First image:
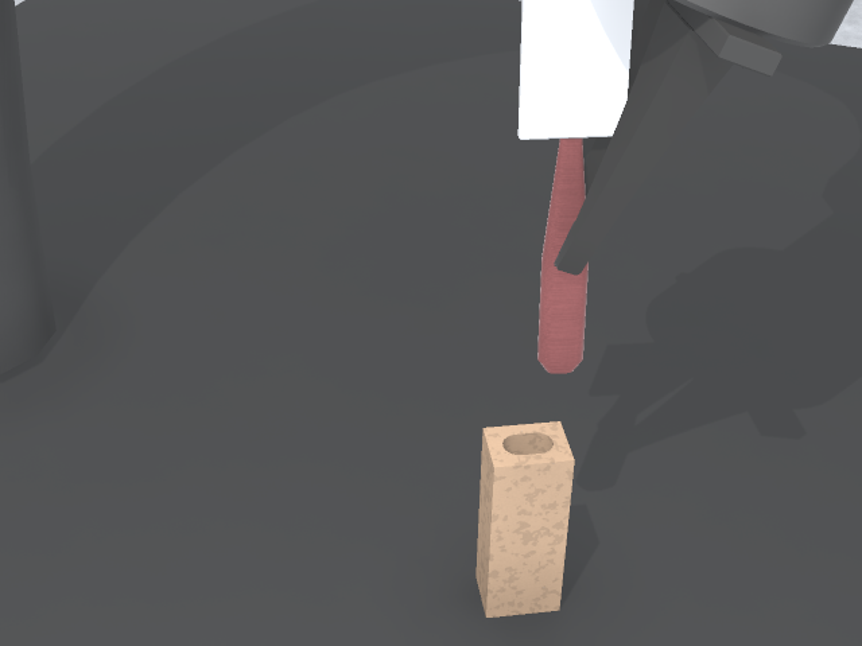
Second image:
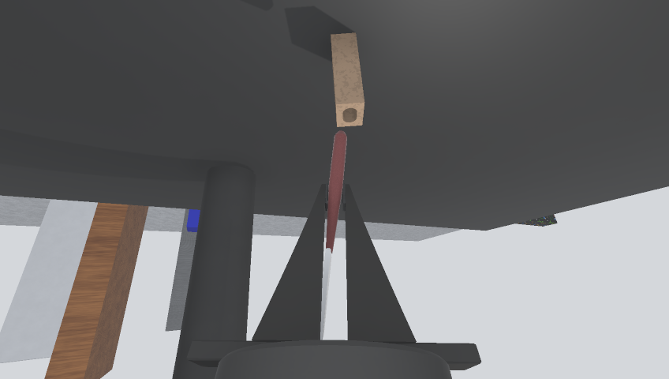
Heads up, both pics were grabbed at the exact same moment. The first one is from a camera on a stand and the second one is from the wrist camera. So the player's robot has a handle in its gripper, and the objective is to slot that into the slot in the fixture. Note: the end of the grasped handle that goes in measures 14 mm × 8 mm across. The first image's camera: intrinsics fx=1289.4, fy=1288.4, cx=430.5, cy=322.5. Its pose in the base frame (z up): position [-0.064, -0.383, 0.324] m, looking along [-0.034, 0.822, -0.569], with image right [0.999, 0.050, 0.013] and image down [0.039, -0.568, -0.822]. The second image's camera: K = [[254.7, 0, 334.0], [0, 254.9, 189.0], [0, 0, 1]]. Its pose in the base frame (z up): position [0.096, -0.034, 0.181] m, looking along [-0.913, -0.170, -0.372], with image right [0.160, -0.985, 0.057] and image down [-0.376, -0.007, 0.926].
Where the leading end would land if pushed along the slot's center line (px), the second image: (338, 106)

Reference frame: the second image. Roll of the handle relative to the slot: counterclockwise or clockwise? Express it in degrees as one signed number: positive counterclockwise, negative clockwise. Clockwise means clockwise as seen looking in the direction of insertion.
-2
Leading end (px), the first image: (559, 369)

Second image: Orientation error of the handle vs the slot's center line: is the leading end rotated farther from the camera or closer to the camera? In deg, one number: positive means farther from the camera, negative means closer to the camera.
1
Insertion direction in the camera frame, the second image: [-0.06, -0.93, 0.37]

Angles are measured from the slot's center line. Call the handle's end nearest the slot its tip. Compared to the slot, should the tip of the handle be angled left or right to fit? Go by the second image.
Left.

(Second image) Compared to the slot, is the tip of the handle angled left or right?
Right.
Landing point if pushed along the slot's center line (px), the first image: (554, 425)
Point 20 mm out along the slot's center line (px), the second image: (352, 139)
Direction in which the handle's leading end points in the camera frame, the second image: [0.10, -0.92, 0.38]
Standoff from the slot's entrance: 22.1 mm
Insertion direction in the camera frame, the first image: [-0.01, 0.82, 0.57]
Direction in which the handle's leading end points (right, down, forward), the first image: [0.00, 0.90, 0.44]
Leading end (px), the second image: (341, 134)
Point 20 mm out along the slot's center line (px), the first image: (531, 392)

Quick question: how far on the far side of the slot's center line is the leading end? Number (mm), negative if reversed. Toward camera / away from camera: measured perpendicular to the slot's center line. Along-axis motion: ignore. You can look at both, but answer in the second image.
-10.7

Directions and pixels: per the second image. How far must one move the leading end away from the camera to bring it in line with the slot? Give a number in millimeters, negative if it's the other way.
10.7
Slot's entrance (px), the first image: (528, 443)
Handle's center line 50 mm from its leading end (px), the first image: (567, 217)

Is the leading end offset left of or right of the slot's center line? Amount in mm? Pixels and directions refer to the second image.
Left, 6.9 mm
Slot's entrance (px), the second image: (349, 115)
